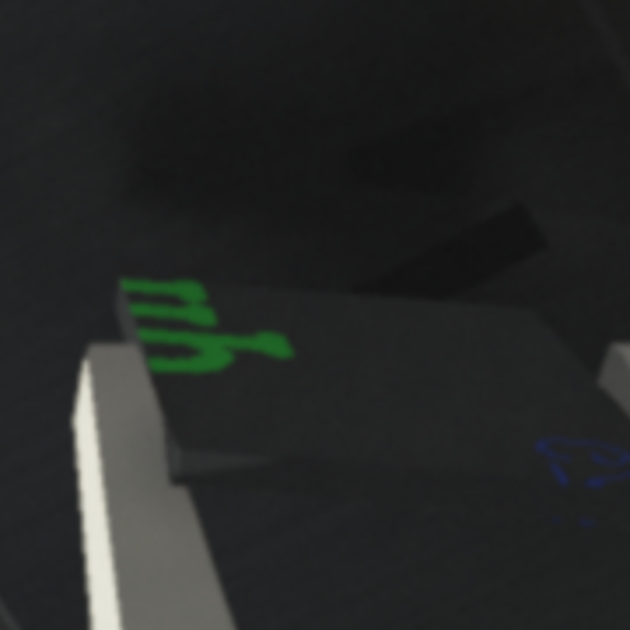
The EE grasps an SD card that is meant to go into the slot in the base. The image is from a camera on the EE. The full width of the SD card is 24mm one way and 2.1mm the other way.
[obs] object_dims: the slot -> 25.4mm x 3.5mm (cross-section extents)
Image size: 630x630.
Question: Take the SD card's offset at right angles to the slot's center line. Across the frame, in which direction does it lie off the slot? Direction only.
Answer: left
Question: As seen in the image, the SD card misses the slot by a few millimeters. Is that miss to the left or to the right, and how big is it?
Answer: To the left, 1 mm
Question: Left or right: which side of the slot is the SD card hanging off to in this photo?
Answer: left
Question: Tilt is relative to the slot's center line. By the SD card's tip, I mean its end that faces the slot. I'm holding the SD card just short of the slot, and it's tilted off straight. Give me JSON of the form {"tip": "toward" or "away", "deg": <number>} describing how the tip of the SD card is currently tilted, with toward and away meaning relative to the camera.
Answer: {"tip": "away", "deg": 2}
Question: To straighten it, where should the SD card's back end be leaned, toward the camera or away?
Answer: It should be leaned away from the camera.
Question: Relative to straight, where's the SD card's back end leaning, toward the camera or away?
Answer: It's leaning toward the camera.
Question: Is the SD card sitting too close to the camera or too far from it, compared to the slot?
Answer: Too close
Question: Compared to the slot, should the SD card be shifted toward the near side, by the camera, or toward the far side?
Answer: Toward the far side, 5 mm.
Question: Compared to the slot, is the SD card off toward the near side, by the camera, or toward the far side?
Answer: Toward the near side, 5 mm.
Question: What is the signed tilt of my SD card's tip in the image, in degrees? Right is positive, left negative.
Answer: -6°
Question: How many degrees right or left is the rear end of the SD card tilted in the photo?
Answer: 6° right.
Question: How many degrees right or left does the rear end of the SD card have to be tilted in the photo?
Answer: 6° left.
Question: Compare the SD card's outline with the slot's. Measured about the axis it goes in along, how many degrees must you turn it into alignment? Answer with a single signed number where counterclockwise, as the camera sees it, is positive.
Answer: +37 degrees
